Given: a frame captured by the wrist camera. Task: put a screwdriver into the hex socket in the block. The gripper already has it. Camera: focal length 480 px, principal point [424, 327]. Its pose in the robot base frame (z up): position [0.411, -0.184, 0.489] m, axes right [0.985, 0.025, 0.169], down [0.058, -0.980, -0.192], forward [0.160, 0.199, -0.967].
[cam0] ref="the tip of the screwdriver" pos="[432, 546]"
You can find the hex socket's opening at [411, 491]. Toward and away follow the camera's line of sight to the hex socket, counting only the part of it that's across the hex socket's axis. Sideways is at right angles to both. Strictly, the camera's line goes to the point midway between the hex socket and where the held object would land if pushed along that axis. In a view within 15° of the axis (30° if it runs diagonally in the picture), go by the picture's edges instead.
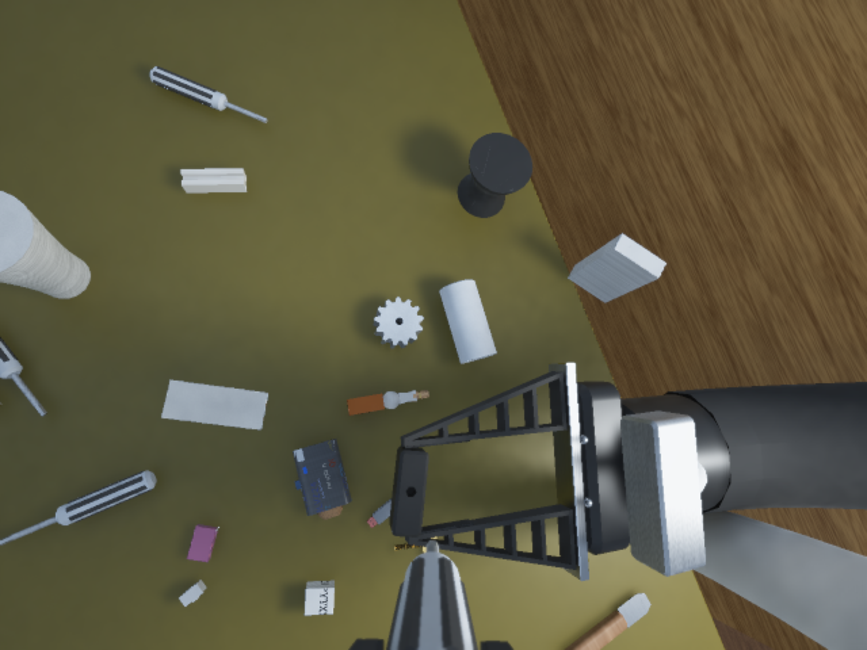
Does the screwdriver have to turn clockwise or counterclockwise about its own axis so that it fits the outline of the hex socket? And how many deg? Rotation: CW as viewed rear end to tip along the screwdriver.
Can't tell exactly from this view: probably between 5 degrees clockwise and 27 degrees counterclockwise. A closer look or another angle would help.

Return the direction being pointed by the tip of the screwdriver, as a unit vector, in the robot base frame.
[0.19, -0.02, -0.98]

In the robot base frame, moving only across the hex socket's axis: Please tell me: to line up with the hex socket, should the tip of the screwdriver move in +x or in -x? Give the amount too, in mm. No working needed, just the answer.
-x, 2.7 mm

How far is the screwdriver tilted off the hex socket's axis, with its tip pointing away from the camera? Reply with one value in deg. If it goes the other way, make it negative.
+11

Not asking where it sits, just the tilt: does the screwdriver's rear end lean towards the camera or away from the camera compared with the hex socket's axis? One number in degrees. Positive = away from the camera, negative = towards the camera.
-11

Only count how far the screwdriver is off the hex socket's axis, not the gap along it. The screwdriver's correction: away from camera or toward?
Toward the camera.

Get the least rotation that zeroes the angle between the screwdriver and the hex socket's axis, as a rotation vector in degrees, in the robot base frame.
[7, 10, 1]

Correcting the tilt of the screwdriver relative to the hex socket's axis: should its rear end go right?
yes

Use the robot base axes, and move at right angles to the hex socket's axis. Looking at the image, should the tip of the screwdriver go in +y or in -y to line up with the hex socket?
+y
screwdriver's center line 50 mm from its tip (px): [432, 584]
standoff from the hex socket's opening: 45.9 mm
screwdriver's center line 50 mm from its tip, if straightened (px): [463, 606]
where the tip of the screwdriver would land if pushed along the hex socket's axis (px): [415, 513]
